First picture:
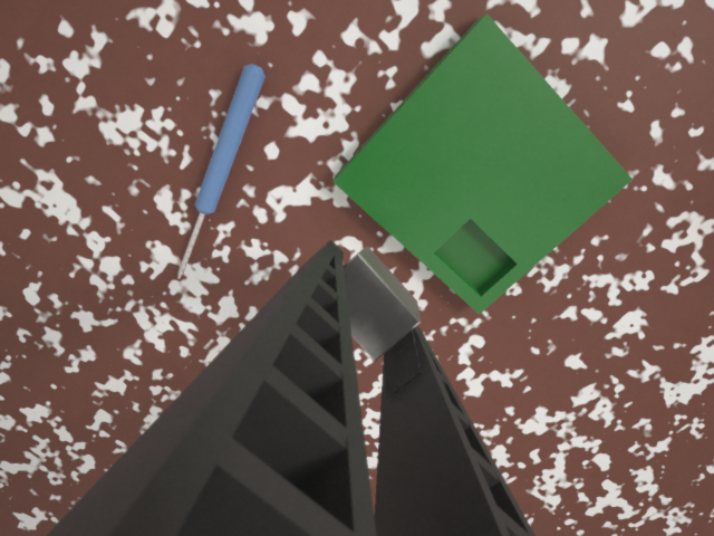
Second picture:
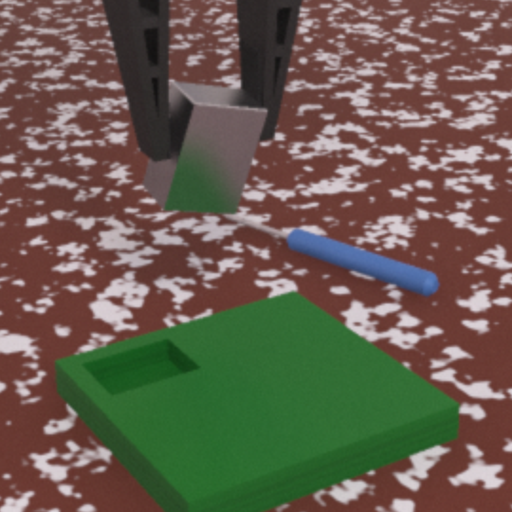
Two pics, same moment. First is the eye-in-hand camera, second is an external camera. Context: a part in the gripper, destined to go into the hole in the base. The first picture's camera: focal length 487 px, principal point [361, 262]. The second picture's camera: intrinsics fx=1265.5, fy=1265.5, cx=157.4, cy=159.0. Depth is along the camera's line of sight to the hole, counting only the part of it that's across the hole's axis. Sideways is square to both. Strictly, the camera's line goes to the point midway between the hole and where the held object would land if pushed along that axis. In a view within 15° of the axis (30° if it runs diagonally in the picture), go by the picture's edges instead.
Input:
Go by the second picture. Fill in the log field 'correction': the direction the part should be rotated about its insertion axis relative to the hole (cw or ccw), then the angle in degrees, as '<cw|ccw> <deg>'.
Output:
ccw 4
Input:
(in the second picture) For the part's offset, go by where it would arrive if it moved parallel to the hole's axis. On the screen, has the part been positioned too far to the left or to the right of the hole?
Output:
It has been positioned too far to the right.
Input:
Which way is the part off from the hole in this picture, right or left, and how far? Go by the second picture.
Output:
Right, 14.2 mm
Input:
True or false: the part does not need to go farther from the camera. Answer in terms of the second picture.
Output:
True
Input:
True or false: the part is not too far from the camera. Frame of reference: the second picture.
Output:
False
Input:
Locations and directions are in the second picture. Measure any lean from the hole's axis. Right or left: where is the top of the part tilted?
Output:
right
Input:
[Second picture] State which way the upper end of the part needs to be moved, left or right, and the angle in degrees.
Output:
Left, 17 degrees
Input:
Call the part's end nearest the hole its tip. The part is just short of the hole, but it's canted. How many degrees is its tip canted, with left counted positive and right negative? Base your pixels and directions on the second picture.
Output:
+17°
